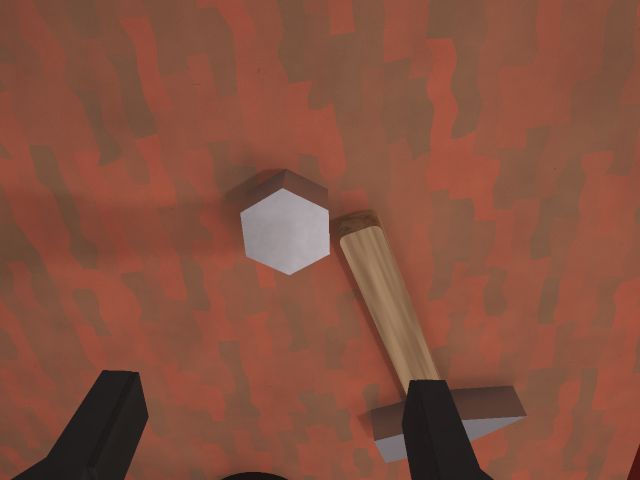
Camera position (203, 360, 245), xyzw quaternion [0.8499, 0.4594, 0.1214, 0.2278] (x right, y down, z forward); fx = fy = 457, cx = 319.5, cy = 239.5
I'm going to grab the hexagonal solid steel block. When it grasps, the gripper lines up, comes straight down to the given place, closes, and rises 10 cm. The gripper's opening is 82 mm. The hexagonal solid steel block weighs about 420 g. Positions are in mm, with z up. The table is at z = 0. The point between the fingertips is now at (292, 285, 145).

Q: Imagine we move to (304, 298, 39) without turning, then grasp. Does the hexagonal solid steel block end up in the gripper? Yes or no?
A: No
